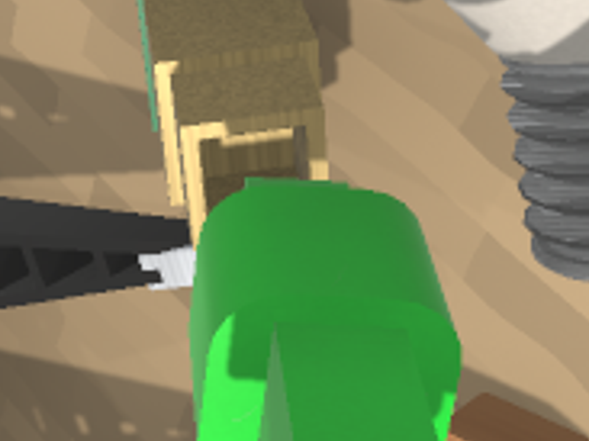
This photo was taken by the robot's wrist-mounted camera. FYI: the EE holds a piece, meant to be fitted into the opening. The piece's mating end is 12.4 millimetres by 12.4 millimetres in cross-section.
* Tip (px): (289, 221)
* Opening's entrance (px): (257, 180)
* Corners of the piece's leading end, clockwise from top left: (247, 177), (344, 181), (331, 264), (237, 259)
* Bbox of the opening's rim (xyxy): [200, 126, 312, 232]
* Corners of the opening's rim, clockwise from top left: (200, 141), (306, 126), (312, 219), (209, 232)
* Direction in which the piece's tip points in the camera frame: [0.07, -0.53, 0.84]
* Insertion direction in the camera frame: [0.03, -0.53, 0.85]
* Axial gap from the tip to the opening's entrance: 20 mm
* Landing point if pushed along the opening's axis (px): (269, 151)

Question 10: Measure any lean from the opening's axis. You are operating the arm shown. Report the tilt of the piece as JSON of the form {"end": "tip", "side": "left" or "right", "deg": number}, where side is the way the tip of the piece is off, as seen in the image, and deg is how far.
{"end": "tip", "side": "right", "deg": 3}

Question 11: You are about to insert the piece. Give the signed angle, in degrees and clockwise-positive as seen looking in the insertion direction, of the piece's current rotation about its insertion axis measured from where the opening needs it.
+11°

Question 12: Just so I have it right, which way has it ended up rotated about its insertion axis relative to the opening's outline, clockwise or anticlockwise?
Clockwise

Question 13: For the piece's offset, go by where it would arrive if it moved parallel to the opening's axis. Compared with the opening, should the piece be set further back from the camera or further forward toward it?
Further back

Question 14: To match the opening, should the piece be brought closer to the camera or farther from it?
Farther

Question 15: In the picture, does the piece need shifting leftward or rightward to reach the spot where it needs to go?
It needs shifting leftward.

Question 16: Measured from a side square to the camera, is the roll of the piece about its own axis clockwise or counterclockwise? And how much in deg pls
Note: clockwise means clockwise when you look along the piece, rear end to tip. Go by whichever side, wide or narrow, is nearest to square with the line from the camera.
16 degrees clockwise
